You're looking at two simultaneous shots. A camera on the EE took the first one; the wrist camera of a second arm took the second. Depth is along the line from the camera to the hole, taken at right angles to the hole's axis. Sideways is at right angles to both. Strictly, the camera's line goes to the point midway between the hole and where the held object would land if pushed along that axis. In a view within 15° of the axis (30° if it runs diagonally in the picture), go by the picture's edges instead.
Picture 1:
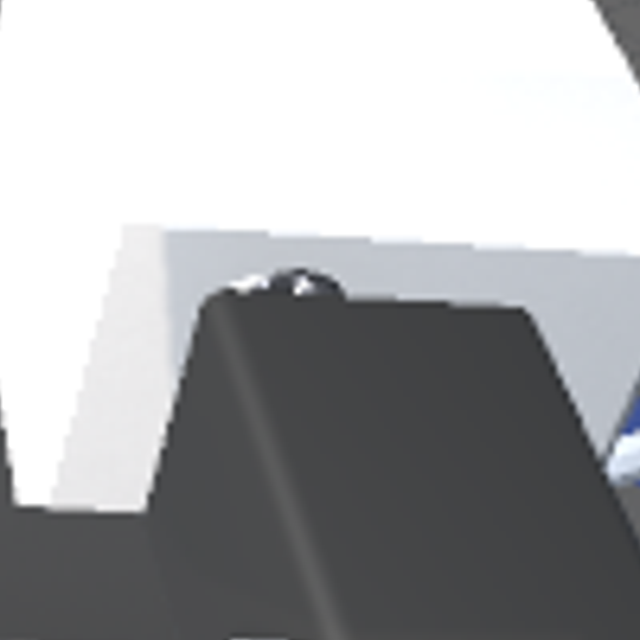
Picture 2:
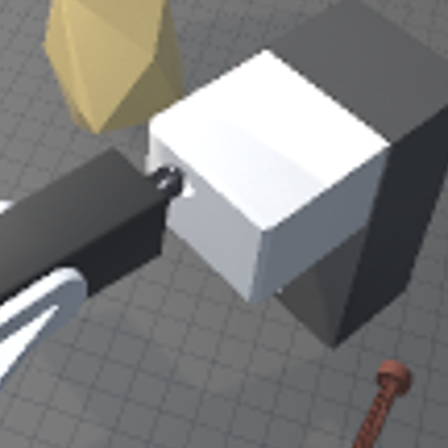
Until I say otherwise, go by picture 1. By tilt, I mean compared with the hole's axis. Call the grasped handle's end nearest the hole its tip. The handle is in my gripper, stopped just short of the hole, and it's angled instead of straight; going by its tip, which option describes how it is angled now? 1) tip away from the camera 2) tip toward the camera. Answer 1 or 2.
1
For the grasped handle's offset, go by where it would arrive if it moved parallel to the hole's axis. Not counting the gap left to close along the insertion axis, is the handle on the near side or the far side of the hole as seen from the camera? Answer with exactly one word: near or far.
near
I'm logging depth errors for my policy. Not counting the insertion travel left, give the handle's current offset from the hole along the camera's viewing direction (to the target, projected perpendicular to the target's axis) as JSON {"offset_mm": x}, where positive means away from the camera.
{"offset_mm": -2.5}
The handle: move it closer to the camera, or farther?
Farther
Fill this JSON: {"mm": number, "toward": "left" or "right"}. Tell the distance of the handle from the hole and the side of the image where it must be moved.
{"mm": 1.6, "toward": "left"}
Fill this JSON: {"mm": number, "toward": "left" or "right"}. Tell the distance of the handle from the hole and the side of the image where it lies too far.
{"mm": 1.6, "toward": "right"}
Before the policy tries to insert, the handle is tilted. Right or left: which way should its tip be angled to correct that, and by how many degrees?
Right, 2 degrees
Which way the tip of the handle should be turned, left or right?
It should be turned to the right.
